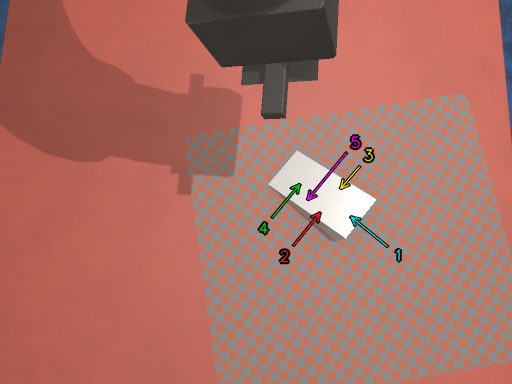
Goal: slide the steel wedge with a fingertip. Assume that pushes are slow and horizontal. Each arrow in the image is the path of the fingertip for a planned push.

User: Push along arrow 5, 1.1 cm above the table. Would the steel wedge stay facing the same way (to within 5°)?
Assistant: No
